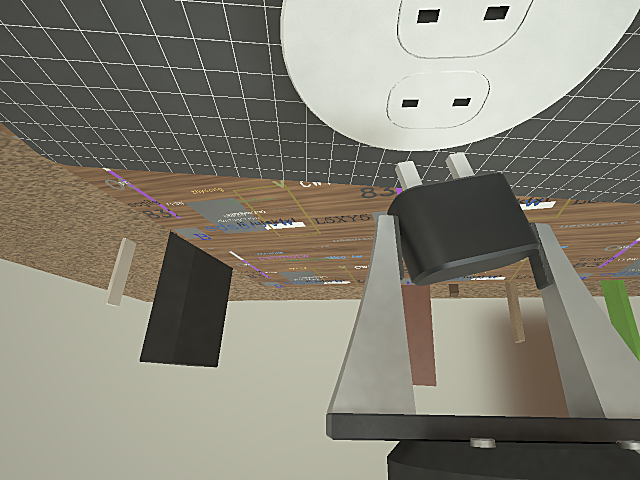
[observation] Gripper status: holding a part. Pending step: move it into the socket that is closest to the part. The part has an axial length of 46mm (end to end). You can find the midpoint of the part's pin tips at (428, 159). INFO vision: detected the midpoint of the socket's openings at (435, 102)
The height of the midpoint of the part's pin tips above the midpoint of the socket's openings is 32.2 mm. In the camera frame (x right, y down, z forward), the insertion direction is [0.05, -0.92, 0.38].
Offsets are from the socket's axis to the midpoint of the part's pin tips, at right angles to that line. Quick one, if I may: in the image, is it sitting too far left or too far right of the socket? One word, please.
left

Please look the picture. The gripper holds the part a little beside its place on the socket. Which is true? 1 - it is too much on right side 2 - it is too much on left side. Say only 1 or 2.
2

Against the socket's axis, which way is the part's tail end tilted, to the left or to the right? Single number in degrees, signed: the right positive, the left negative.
16

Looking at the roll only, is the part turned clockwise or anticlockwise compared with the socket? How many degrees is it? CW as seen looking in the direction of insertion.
10 degrees clockwise

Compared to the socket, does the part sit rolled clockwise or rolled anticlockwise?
Clockwise

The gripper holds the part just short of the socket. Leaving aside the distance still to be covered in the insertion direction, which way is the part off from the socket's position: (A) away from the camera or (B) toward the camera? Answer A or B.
B

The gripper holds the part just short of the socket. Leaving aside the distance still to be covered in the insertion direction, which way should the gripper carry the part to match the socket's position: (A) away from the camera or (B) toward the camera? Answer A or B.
A
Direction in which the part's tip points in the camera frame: [-0.24, -0.90, 0.37]
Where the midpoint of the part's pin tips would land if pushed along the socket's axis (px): (424, 97)
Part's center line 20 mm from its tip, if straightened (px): (432, 204)
